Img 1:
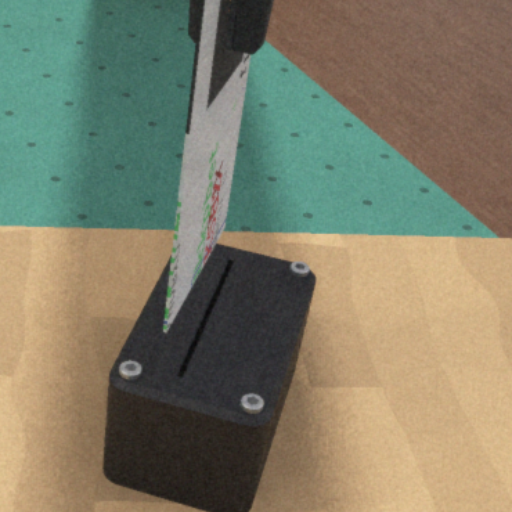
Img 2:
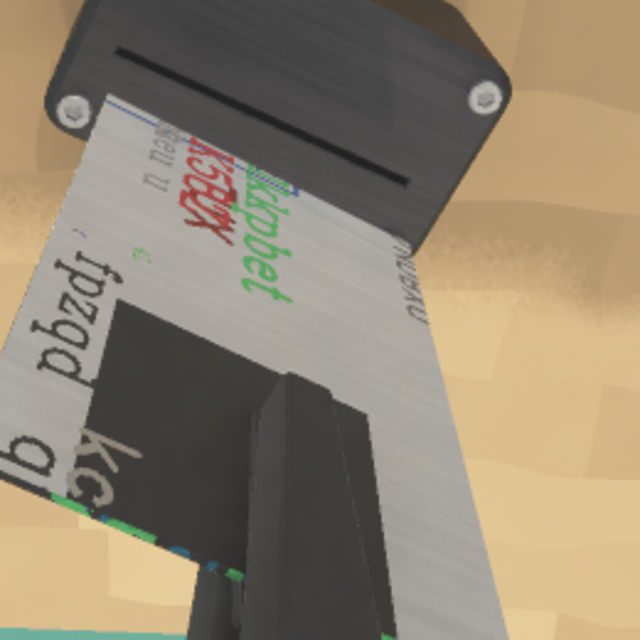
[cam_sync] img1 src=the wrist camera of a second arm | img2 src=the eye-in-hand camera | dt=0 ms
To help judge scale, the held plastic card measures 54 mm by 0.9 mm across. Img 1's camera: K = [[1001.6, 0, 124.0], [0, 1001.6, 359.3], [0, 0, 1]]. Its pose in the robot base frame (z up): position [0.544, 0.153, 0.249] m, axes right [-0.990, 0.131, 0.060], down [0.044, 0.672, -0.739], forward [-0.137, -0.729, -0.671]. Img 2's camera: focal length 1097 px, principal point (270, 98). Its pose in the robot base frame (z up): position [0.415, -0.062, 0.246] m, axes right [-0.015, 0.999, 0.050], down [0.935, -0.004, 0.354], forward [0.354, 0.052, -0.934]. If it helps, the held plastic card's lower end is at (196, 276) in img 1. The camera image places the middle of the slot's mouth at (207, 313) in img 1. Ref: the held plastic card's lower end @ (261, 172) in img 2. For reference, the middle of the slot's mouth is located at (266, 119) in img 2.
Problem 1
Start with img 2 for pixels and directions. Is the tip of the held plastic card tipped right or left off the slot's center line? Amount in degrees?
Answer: right, 3°
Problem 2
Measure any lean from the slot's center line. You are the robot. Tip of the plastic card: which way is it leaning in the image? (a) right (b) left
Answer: a
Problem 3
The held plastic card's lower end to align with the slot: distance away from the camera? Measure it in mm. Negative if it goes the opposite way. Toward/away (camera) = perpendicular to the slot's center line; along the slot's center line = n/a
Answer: -4.1
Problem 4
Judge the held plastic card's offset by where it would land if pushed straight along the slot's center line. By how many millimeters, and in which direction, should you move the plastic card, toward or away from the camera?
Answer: 4.1 mm toward the camera
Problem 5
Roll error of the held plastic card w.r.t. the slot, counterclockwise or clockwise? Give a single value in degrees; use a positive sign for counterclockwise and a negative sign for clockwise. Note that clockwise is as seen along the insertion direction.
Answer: -1
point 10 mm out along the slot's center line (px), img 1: (211, 284)
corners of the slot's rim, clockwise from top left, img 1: (228, 259), (233, 261), (183, 374), (178, 372)
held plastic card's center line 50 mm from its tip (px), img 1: (219, 101)
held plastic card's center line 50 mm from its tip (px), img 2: (257, 348)
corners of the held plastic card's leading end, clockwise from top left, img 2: (116, 97), (401, 239), (398, 243), (113, 102)
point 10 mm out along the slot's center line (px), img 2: (269, 143)
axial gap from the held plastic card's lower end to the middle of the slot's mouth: 11.7 mm
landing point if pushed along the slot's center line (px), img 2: (258, 143)
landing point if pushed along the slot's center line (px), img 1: (191, 310)
